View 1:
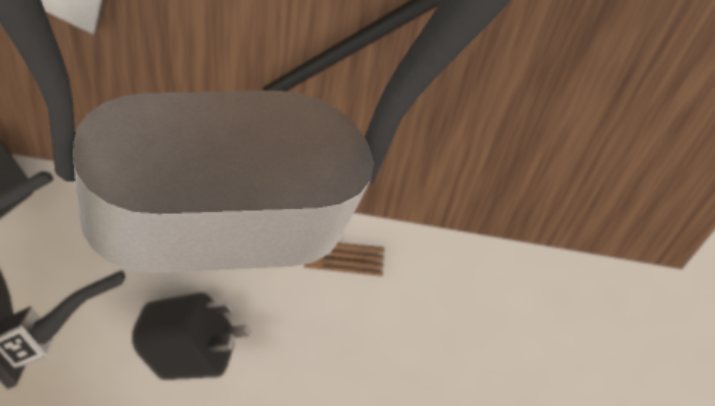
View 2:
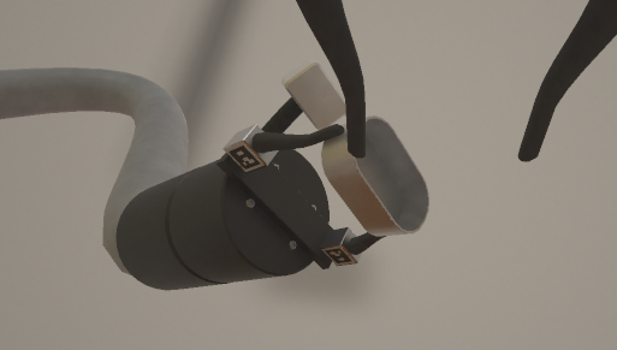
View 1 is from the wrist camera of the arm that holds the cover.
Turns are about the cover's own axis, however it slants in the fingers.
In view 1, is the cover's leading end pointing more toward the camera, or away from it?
Away
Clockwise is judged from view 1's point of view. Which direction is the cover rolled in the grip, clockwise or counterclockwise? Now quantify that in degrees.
Counterclockwise, 4°
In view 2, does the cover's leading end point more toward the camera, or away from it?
Toward
